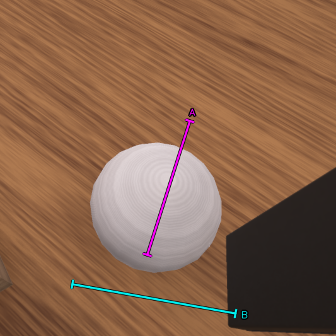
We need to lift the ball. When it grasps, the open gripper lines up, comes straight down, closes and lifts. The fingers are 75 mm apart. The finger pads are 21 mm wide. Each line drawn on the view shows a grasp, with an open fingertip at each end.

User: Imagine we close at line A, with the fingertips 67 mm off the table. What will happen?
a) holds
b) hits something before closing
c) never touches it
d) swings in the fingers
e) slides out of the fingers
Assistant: e
